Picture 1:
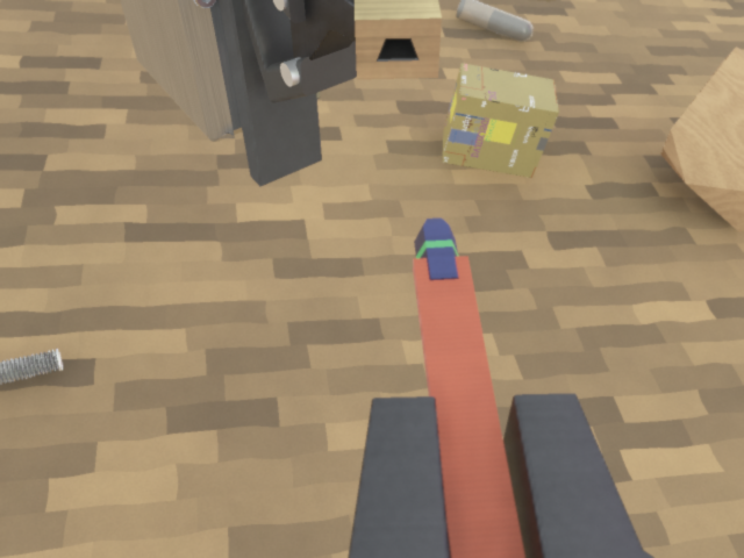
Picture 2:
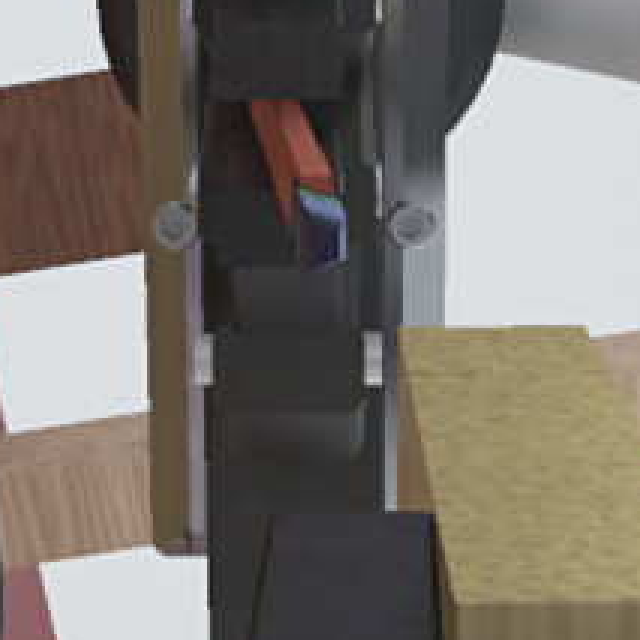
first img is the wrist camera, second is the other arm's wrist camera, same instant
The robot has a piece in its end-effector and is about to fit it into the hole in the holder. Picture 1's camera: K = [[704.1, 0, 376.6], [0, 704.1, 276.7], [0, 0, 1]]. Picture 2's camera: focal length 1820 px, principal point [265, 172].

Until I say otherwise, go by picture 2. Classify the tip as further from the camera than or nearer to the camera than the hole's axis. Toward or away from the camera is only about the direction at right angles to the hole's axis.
Nearer
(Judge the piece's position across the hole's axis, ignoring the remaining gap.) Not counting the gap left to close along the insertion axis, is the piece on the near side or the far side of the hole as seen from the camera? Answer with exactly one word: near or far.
near
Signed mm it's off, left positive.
6.2 mm
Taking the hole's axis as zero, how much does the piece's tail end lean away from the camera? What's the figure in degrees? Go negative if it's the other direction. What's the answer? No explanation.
-3.0
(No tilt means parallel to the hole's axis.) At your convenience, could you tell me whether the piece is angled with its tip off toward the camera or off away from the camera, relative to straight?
Away
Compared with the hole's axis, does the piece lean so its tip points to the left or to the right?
Right
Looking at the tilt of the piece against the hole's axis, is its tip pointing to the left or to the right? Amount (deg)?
Right, 4.6°
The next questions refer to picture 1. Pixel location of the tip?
[433, 222]
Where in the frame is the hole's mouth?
[397, 49]
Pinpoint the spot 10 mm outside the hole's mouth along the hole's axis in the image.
[402, 92]
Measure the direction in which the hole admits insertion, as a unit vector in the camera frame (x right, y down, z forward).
[-0.03, -0.73, 0.68]
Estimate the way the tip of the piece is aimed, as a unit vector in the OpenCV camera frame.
[-0.07, -0.79, 0.61]
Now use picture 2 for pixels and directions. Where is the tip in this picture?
[327, 246]
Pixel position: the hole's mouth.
[489, 440]
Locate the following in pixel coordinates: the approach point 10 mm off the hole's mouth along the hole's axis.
[468, 372]
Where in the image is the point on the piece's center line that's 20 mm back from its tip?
[296, 167]
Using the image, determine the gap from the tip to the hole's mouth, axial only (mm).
25.5 mm
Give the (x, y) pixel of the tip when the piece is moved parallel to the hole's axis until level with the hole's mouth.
[338, 381]
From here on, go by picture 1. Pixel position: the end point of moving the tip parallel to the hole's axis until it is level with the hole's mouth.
[417, 95]
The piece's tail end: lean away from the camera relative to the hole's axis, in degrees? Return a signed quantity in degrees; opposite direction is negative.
5.3
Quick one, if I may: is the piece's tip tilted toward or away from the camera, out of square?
Toward
